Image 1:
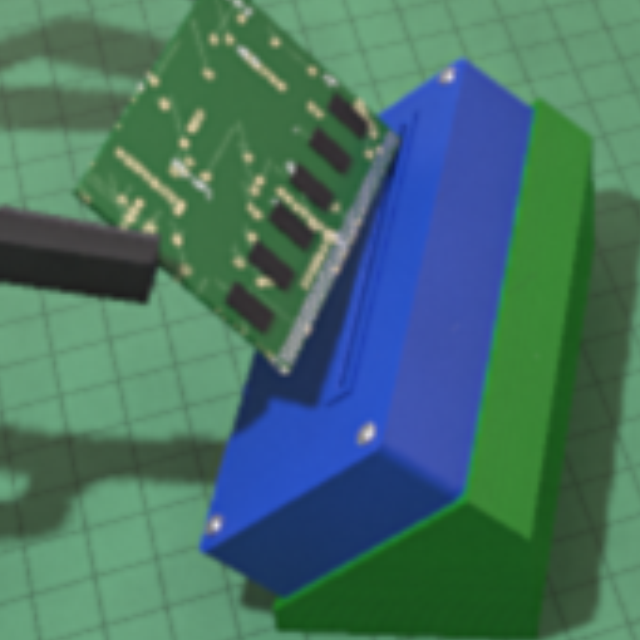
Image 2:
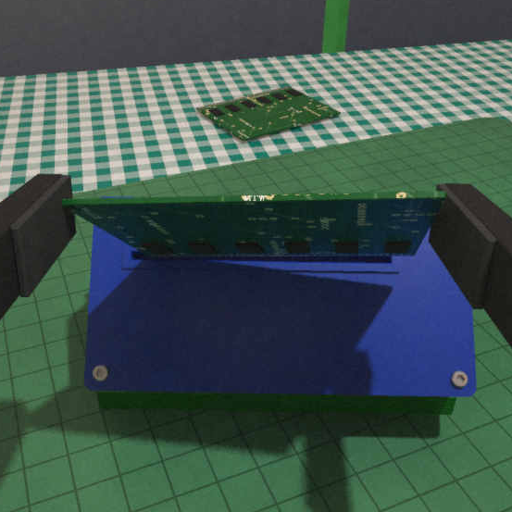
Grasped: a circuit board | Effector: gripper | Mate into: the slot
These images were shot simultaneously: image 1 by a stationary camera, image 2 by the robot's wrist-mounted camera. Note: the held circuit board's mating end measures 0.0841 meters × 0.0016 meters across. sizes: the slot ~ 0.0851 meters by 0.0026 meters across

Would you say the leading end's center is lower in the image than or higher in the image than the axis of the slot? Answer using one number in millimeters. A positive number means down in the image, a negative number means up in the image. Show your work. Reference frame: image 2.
Leading end at [276, 254], slot at [260, 257]
Gap along the axis ≈ 6.9 mm
Pushed straight in, it lands at [275, 257]
Its miss has a component of 0.7 px down in the image
Scale that way ≈ 3.0 px/mm
Offset = 0.7 / 3.0 = 0.2 mm
Answer: 0.2
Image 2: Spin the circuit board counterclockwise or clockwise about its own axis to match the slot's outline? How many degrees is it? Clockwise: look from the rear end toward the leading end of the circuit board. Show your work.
Across its leading end, its midline runs from [155, 254] to [407, 253]
Matched to the slot, that would run from [155, 256] to [407, 251]
So it's rolled about 1° clockwise
Answer: Counterclockwise, 1°
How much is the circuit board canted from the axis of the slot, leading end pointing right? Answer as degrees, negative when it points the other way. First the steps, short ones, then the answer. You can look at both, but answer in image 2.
Leading end at [276, 254]
50 mm back along its center line: [252, 214]
If it were straight, that would be at [286, 216]
The difference has a component of 34.1 px left
At about 4.22 px/mm, that's 34.1 / 4.22 = 8.1 mm
Its rear end leans asin(8.1 / 50) = 9° that way, so its leading end points right
Answer: 9
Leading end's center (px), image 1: [347, 248]
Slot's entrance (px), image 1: [373, 247]
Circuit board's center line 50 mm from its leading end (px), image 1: [193, 113]
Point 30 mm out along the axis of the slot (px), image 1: [277, 183]
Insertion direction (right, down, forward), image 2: [0.01, 0.18, 0.98]
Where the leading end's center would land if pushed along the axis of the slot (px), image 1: [369, 263]
